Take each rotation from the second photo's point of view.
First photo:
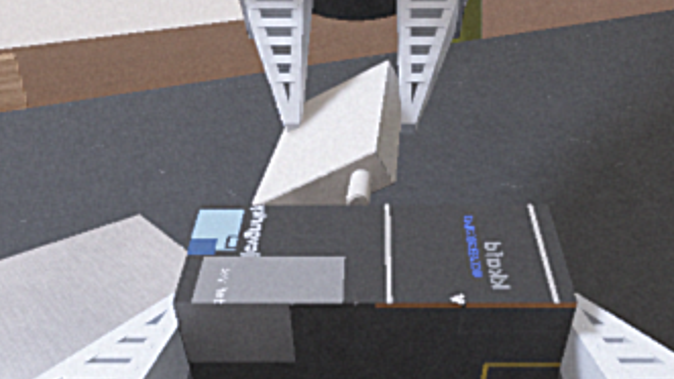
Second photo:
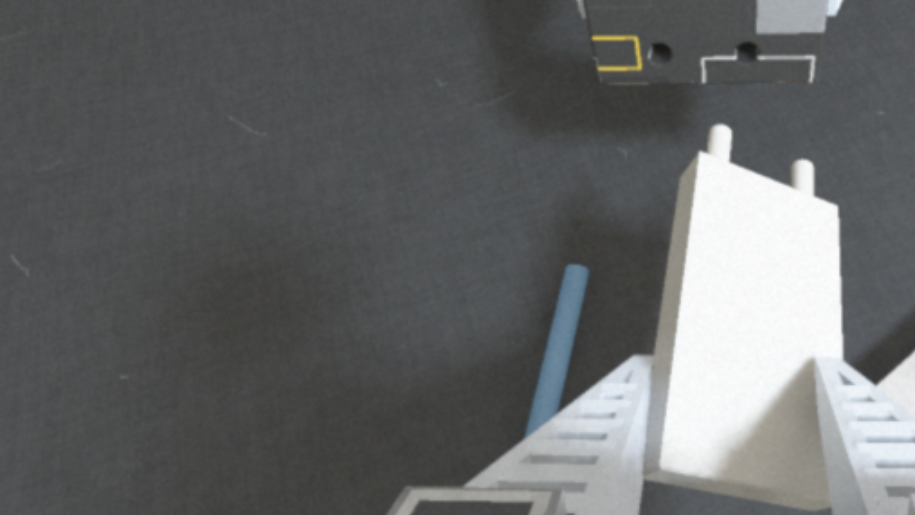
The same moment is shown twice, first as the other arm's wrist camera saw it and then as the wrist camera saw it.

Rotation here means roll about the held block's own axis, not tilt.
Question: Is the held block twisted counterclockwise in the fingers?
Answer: No

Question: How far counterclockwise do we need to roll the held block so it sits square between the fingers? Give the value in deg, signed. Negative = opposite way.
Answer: 28
